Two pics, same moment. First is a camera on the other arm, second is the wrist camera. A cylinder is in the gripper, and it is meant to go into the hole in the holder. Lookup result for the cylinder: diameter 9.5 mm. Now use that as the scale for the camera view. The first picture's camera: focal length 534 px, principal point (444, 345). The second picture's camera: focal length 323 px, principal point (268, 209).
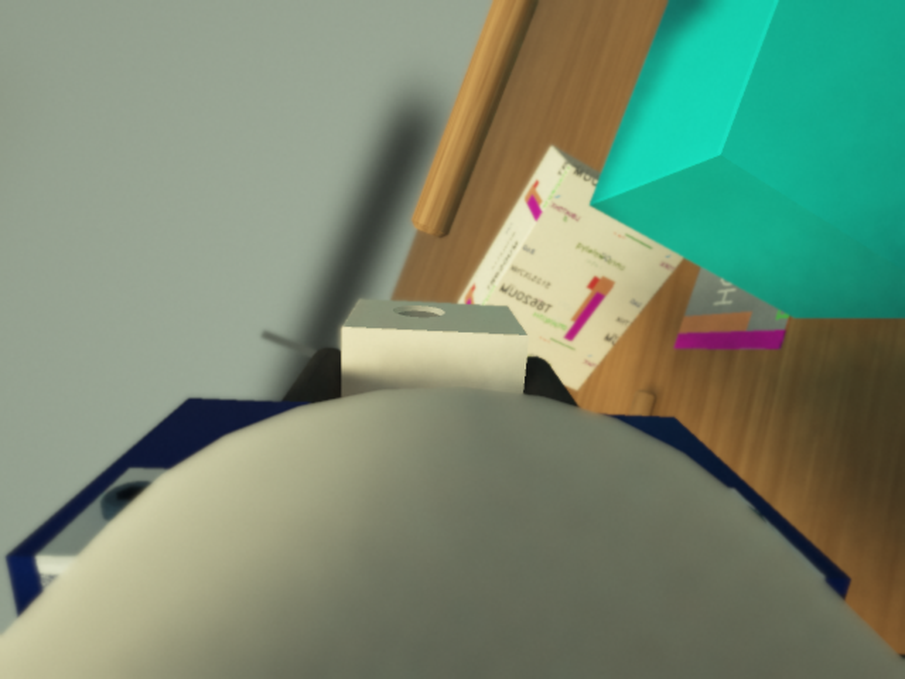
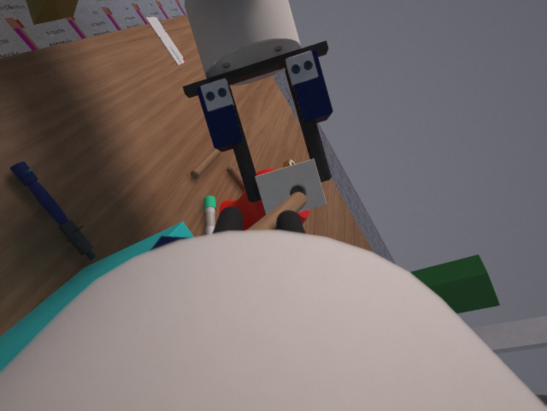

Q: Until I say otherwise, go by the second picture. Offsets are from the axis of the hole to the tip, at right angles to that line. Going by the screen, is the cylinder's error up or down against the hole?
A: The error is down on the screen.
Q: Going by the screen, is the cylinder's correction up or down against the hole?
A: The correction is up on the screen.
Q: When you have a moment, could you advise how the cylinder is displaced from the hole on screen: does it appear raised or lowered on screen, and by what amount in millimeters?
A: Lowered, 3 mm
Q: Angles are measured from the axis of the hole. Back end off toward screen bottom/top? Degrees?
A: Toward screen bottom, 9°
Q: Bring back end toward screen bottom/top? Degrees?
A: Toward screen top, 9°
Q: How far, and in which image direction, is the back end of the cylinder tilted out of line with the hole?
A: 16° to the left
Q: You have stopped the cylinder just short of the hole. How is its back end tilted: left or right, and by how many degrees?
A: Left, 16°
